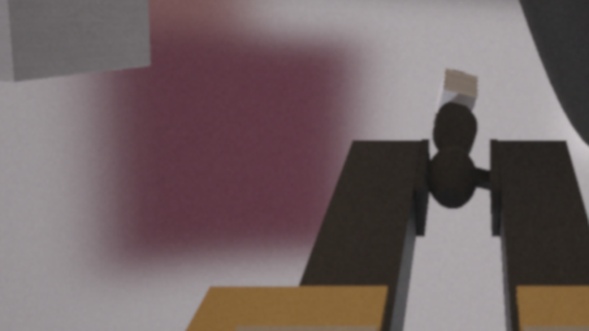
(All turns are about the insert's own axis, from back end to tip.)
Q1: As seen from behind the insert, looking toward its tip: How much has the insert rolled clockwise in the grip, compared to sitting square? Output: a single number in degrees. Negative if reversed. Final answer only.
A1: 15.7

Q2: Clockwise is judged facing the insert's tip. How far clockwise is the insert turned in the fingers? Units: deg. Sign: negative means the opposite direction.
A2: -15.7

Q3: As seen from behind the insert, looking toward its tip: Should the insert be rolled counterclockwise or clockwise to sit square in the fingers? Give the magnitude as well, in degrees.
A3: 15.7° counterclockwise

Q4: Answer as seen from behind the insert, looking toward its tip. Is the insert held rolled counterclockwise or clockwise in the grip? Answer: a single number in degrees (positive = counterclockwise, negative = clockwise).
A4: -15.7
